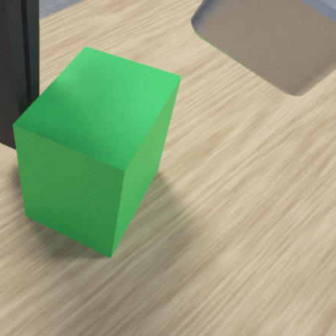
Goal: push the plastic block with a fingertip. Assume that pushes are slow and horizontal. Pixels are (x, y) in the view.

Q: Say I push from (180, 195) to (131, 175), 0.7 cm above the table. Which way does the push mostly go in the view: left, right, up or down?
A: left

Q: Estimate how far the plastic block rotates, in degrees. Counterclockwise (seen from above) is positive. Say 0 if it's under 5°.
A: 8
